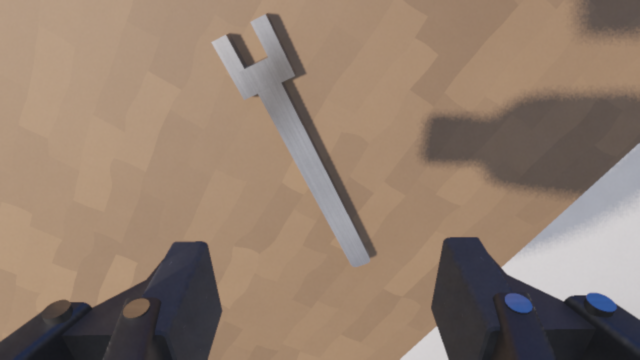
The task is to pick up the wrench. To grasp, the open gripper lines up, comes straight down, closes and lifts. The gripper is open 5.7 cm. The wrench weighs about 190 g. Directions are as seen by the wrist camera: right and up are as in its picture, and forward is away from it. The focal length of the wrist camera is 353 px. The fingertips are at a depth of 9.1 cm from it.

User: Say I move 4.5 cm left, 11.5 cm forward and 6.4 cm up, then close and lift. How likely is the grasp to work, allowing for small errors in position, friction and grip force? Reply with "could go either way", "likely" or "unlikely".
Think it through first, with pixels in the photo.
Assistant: Open fingertips: (197, 115) and (294, 113)
Their height above the table: 0.4 cm
Way in: a finger hits the wrench at (294, 108).
Answer: unlikely

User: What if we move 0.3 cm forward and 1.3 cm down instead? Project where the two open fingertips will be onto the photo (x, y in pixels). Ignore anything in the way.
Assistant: (219, 322) and (431, 319)

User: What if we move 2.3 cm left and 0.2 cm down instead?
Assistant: (129, 285) and (348, 282)
